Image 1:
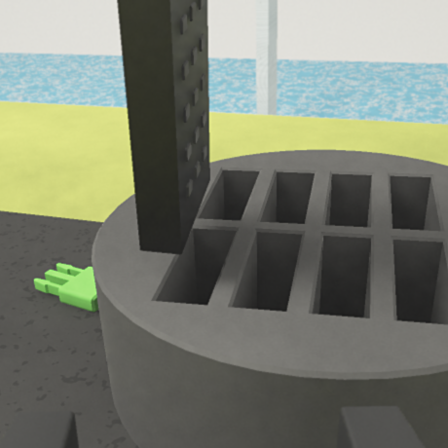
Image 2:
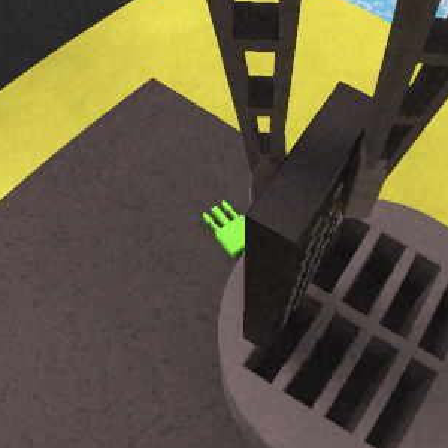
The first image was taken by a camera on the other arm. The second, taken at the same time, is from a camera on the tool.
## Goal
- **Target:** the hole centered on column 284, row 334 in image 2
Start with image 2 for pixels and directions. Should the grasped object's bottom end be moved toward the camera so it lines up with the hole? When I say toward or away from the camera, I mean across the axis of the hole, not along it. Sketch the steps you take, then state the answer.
Image 2: bottom at [280, 305], hole at [284, 334]
Image 1: bottom at [177, 214], hole at [199, 260]
Let g be the gap along the axis, d the offset away from image 2's camera, and s the offset to the right in image 2
s ≈ -5.5 mm
In image 2 it looks 12.9 mm out along the axis: 0.33 g + 0.94 d + 0.03 s = 12.9
In image 1 it looks 15.8 mm out along the axis: 0.87 g + 0.49 d + 0.04 s = 15.8
Solving: g = 13.2 mm, d = 9.3 mm
Answer: Yes
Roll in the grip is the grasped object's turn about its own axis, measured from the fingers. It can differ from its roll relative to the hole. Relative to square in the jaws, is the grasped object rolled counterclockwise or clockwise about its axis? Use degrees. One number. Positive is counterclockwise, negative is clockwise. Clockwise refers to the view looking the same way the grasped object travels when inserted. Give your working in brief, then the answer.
Across its bottom, its midline runs from [270, 299] to [290, 311]
Square in the fingers, that would run from [268, 305] to [292, 305]
So it's rolled about 31° clockwise
Answer: -31
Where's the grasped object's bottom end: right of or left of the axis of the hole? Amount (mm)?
Left, 5.5 mm
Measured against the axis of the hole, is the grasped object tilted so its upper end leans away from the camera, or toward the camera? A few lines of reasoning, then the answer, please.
If it were straight, the grasped object would be seen about 22° from end-on
It's seen about 16° from end-on
Its upper end leans 22 - 16 = 6° toward the camera, so its bottom points away from the camera
Answer: Toward
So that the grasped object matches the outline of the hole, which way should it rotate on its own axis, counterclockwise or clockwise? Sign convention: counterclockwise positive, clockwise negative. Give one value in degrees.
-1
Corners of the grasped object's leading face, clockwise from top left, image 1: [176, 180], [207, 182], [180, 254], [143, 251]
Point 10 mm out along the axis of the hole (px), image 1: [197, 233]
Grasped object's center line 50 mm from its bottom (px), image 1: [170, 65]
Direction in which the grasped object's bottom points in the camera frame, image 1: [0.02, 0.80, 0.60]
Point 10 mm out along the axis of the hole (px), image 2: [286, 327]
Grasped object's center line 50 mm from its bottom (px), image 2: [289, 272]
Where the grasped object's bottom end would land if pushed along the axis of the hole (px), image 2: [278, 315]
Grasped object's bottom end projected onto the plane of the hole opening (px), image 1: [180, 249]
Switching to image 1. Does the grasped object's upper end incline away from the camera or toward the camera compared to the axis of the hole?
Toward
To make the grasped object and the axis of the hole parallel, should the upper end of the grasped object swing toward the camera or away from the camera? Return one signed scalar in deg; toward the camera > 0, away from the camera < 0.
-6
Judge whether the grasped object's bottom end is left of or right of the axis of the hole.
Left
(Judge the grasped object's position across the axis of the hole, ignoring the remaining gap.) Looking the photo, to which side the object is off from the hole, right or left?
Left
